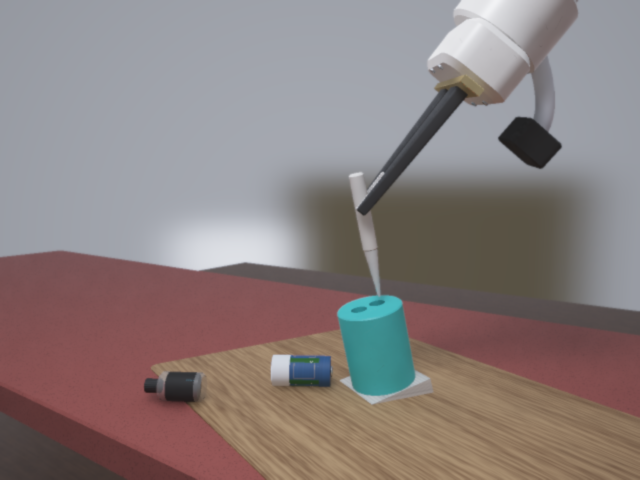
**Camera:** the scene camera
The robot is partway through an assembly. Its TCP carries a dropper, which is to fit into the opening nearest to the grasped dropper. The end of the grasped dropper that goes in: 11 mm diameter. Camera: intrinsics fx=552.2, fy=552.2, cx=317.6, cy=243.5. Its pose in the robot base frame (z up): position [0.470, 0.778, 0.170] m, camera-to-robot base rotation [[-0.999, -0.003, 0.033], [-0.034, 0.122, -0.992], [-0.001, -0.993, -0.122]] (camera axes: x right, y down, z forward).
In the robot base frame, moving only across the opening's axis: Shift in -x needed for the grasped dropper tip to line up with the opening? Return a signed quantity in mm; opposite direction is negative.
-3.1
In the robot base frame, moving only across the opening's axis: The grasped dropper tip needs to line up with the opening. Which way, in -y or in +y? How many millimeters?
Hard to tell from this view: somewhere between 11.0 mm -y and 0.0 mm. A closer look or another angle would help.
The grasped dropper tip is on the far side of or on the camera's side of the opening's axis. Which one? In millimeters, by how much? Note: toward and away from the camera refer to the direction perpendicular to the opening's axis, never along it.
Can't tell exactly from this view: somewhere between 12.0 mm to the camera's side and 1.0 mm to the camera's side. I'd look again from closer, or from another side.
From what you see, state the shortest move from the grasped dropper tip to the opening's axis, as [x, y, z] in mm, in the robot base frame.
[3.1, -3.1, -0.3]
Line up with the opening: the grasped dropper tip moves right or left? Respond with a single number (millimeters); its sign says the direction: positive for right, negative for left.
-3.2
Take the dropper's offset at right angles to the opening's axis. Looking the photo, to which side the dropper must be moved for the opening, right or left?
Left
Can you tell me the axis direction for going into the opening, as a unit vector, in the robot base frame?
[-0.20, -0.10, -0.98]
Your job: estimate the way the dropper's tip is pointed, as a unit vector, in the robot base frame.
[-0.20, -0.12, -0.97]
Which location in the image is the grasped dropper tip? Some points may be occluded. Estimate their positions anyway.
x=379, y=295
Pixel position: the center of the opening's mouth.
x=376, y=303
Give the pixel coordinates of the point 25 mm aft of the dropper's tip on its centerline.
x=373, y=267
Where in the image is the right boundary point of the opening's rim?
x=385, y=301
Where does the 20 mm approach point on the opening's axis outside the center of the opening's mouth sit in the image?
x=372, y=280
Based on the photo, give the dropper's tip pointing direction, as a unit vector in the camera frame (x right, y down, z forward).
[0.20, 0.95, 0.23]
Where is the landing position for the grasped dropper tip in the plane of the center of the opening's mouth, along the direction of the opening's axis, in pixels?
x=380, y=303
